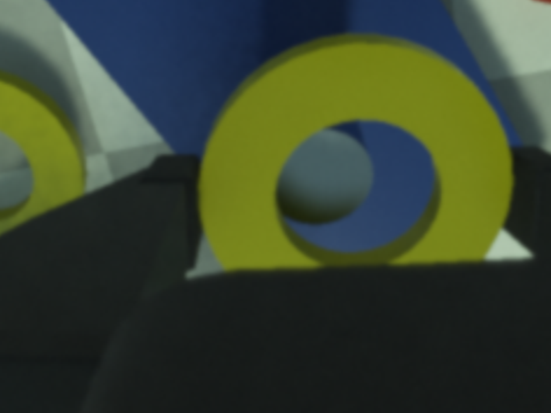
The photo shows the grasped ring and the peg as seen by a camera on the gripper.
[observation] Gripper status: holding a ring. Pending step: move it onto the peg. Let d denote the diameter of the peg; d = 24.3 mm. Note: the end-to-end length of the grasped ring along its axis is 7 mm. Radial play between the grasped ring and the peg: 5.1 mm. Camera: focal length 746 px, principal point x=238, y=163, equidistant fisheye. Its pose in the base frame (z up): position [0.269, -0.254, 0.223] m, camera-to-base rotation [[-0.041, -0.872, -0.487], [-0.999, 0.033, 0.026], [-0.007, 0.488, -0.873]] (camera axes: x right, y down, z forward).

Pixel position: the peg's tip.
x=318, y=178
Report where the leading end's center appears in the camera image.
x=354, y=182
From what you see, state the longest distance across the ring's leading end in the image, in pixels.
302
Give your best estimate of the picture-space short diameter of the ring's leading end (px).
270
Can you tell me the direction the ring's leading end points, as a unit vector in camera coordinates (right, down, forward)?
[0.02, -0.42, 0.91]
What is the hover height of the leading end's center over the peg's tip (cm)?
0.47
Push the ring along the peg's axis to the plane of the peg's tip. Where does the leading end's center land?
x=352, y=171
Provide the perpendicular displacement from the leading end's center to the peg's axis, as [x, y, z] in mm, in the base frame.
[-1.6, 7.4, 0.0]
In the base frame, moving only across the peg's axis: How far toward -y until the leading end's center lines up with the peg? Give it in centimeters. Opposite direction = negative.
-0.74
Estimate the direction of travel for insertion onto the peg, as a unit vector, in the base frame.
[0.00, 0.00, -1.00]
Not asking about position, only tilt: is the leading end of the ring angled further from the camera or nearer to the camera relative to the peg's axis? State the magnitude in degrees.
4° further
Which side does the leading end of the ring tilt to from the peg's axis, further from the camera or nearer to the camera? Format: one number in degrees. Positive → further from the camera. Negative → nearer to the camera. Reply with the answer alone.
4
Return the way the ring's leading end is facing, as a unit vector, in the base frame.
[-0.08, -0.01, -1.00]
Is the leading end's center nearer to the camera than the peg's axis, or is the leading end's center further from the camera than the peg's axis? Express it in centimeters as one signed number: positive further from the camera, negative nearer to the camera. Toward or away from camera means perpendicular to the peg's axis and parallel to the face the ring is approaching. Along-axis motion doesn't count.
-0.01
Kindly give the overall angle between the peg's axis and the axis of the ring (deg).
4
